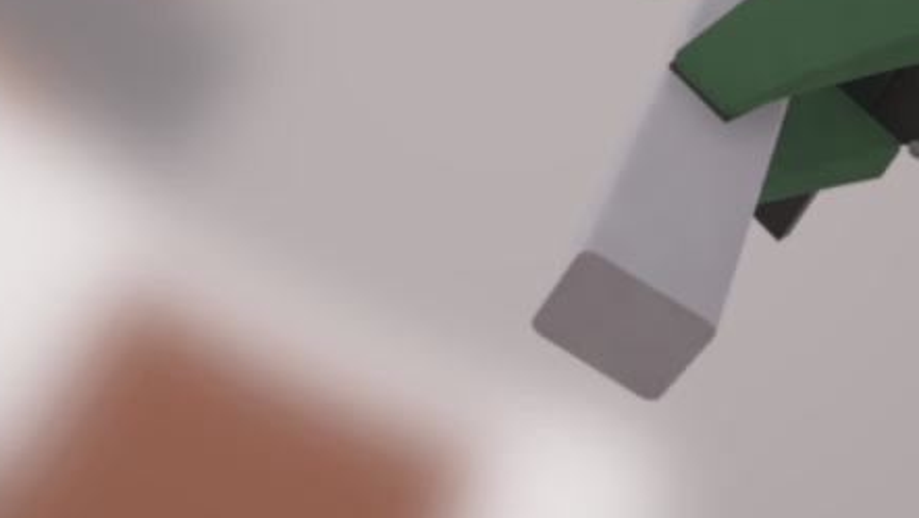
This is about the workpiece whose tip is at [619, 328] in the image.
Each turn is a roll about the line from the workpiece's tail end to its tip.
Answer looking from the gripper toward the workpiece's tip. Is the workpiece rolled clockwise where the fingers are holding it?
No
